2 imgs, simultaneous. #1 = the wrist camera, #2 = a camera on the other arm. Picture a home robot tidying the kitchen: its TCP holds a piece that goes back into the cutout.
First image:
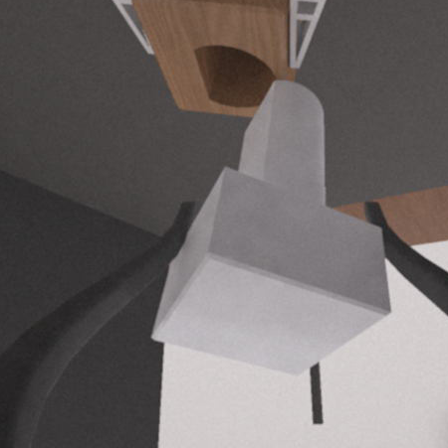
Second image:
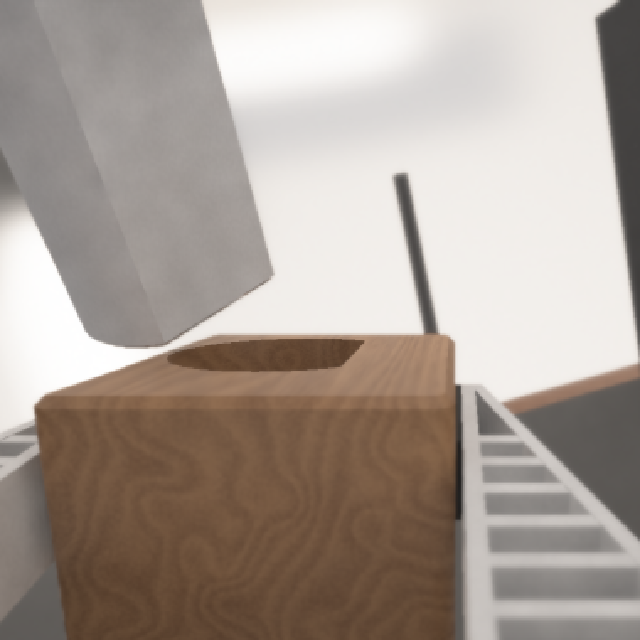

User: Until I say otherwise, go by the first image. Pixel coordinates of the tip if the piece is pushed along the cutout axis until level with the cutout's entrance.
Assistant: (283,101)
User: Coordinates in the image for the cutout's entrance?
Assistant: (230,79)
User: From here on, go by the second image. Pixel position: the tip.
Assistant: (185,305)
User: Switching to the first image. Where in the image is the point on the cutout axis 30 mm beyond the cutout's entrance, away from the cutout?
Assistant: (216,138)
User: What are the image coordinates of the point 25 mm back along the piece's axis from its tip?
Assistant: (277,152)
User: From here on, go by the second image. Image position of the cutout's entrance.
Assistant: (287,352)
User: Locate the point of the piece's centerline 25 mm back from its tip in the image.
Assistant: (142,181)
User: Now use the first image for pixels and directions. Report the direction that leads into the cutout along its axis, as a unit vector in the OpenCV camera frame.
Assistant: [0.15, -0.92, 0.35]
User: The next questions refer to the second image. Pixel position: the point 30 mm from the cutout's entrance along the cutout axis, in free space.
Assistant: (277,186)
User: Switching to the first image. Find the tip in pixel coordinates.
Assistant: (281,116)
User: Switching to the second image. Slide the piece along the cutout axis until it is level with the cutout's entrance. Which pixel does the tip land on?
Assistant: (189,343)
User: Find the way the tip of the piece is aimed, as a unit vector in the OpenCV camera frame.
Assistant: [0.10, 0.83, 0.55]
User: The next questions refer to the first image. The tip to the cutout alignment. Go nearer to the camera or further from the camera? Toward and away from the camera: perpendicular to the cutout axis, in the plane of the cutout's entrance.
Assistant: Nearer
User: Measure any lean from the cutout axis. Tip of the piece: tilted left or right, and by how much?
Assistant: Left by 1.5°
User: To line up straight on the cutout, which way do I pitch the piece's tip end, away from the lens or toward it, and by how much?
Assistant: Toward the lens, 21.3°
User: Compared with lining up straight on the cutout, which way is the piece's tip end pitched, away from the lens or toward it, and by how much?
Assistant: Away from the lens, 21.3°
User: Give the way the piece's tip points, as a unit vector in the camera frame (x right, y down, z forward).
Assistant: [0.06, -0.75, 0.66]
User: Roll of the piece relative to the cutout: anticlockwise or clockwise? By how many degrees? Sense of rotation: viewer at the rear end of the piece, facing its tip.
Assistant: 26.8° clockwise
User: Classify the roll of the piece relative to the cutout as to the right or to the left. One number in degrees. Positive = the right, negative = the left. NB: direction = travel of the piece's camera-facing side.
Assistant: +26.8
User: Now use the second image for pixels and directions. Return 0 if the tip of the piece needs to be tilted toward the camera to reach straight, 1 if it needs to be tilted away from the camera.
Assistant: 0
